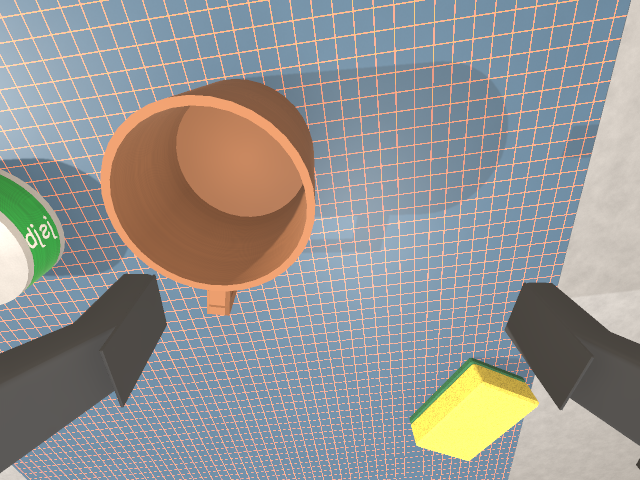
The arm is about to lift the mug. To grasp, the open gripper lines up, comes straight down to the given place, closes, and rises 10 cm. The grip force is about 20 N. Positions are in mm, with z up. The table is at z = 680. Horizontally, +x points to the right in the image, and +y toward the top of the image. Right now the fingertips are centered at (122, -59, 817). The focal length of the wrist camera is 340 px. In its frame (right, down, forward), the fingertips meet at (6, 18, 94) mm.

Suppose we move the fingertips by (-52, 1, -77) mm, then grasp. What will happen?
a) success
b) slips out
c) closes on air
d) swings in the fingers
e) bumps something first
a

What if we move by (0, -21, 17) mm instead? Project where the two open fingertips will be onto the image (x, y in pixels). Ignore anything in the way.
(154, 407) and (524, 409)

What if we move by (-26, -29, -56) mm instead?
(165, 272) and (378, 277)

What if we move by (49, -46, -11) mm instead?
(335, 377) and (591, 380)

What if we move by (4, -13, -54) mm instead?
(226, 243) and (450, 248)
